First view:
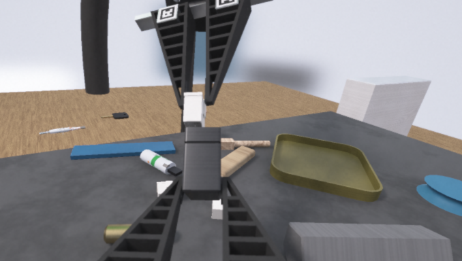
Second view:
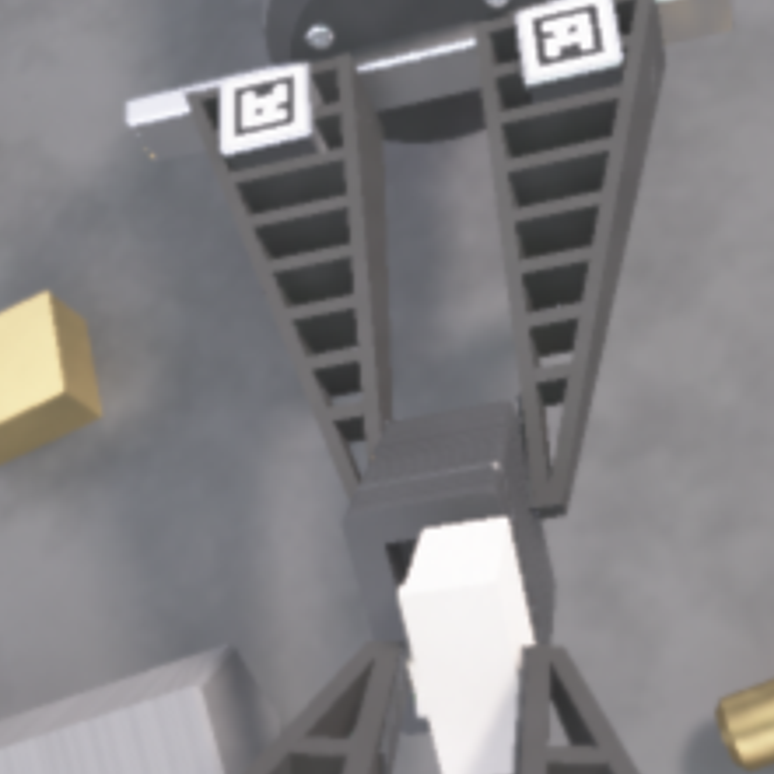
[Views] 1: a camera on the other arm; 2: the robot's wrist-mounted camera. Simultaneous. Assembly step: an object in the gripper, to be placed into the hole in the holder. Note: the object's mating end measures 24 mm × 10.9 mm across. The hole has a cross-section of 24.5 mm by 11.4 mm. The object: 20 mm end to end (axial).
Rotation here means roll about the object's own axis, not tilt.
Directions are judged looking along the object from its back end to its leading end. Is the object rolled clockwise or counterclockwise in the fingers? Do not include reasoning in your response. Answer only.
counterclockwise
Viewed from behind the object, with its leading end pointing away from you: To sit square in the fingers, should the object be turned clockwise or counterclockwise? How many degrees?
11° clockwise
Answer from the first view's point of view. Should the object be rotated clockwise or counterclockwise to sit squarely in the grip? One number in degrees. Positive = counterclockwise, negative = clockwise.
11
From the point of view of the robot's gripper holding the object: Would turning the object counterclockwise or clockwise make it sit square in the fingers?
clockwise
